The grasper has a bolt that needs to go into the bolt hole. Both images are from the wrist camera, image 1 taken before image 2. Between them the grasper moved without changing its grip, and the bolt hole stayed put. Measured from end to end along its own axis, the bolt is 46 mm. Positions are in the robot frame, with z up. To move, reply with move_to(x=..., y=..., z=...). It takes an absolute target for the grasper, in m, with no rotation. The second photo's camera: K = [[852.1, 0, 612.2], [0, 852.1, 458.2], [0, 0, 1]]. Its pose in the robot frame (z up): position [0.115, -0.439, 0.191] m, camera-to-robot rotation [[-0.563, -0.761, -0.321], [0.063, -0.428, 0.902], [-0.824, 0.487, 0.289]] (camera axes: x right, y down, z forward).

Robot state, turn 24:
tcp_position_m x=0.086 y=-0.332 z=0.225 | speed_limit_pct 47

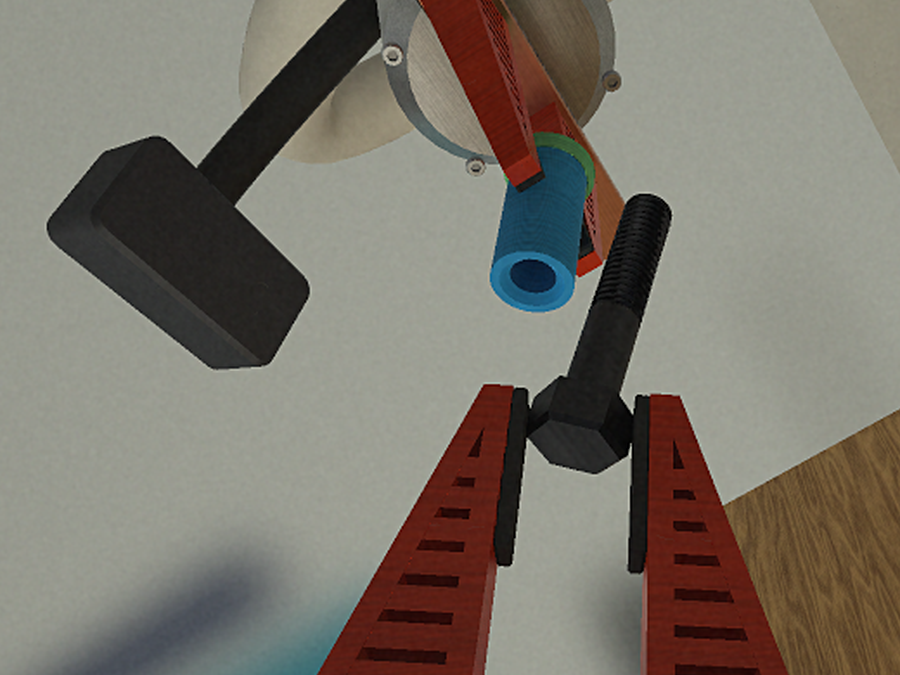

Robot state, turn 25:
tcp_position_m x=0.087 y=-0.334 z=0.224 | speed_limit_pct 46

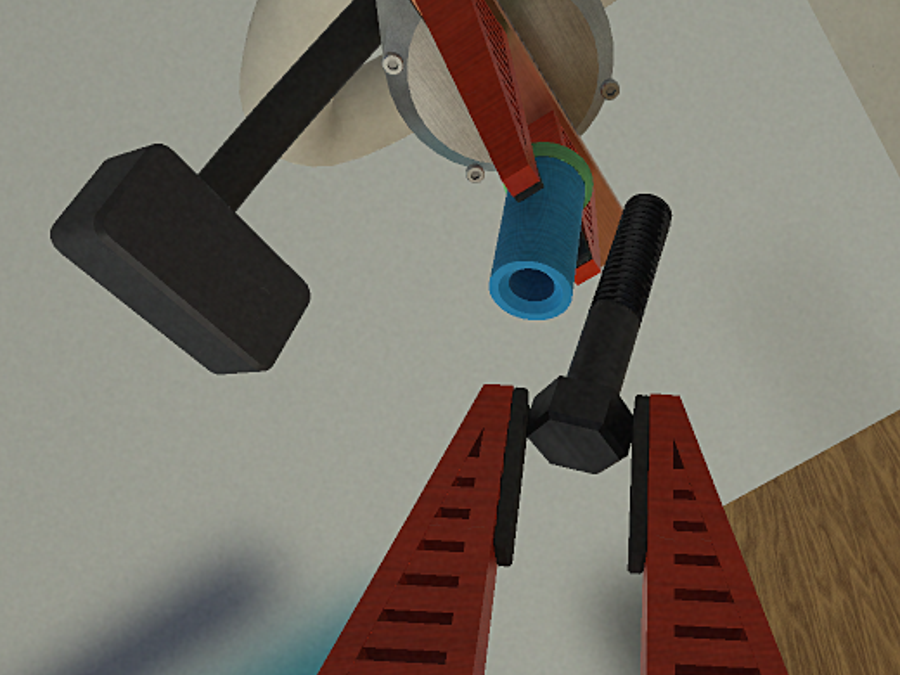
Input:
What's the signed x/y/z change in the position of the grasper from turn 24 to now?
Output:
x=0.001 y=-0.002 z=-0.001
